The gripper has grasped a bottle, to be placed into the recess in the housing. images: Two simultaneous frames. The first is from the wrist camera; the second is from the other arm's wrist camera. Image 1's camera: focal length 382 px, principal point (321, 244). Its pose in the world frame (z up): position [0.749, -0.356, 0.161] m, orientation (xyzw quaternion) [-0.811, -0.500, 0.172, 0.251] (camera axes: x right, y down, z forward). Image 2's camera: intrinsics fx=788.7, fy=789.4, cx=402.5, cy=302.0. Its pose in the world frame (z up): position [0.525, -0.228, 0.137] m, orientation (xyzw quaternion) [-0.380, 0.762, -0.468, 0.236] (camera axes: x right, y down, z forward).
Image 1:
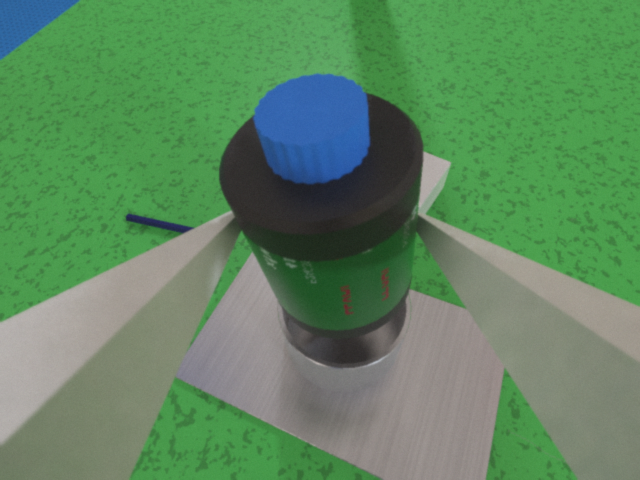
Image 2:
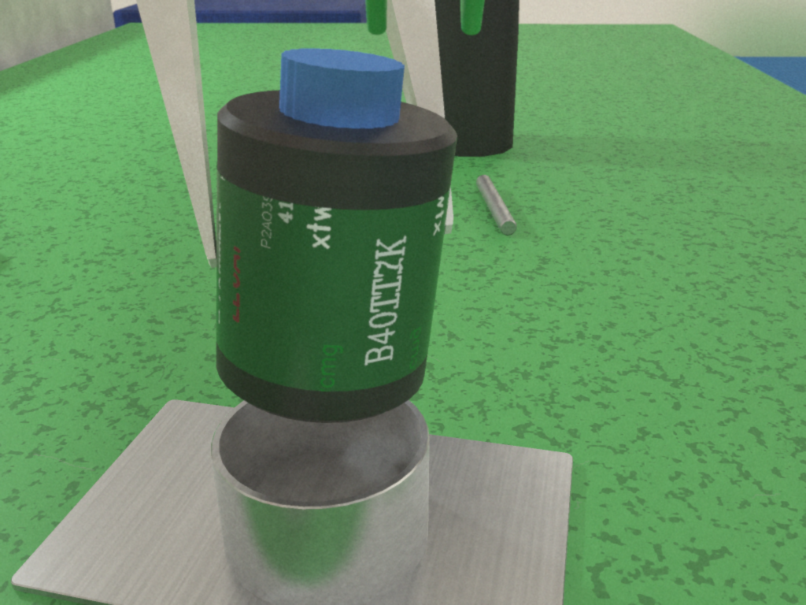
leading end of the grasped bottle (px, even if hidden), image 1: (341, 276)
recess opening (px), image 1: (343, 302)
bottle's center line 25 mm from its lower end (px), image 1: (335, 240)
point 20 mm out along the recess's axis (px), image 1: (344, 279)
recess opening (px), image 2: (321, 434)
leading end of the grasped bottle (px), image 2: (321, 368)
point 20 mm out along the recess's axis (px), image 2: (317, 372)
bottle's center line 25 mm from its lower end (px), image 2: (327, 282)
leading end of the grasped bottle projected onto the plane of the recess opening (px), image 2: (325, 435)
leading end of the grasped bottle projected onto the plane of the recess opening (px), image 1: (341, 300)
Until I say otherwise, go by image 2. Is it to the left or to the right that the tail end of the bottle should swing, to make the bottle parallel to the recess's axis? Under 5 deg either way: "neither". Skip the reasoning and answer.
left
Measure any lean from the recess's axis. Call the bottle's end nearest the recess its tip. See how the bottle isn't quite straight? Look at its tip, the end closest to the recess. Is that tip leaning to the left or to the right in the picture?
Left
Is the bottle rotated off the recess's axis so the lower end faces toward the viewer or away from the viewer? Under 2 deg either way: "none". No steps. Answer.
none
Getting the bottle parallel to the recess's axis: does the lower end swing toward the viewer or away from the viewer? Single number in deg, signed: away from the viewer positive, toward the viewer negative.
0
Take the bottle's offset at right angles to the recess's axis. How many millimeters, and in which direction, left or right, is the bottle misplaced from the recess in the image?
1.2 mm, right
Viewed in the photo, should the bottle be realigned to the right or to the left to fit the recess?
Left
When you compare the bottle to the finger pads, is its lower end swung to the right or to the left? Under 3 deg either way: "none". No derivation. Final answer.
left
